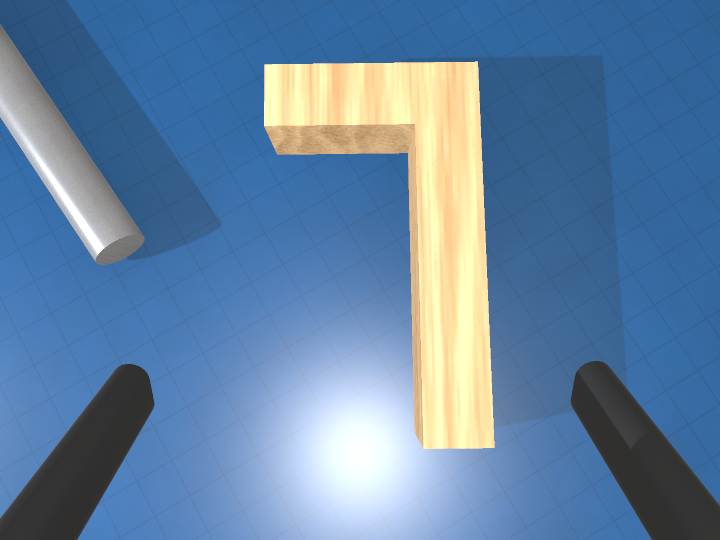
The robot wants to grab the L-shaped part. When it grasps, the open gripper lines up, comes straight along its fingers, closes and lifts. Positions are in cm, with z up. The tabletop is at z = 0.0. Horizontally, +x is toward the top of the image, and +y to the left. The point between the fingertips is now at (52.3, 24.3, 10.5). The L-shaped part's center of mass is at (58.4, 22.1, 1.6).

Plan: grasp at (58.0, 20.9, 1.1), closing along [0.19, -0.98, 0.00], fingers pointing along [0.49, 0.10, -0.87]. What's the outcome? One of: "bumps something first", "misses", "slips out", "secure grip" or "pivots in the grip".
secure grip
